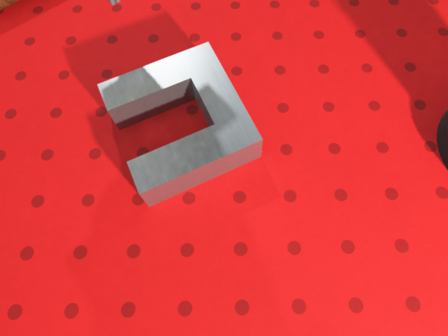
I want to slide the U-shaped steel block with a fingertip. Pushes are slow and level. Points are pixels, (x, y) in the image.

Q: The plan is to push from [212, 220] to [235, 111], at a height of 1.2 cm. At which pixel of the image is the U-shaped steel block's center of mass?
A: [187, 117]

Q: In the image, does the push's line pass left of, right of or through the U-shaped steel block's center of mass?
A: Right of it

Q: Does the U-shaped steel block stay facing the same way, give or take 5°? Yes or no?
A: No
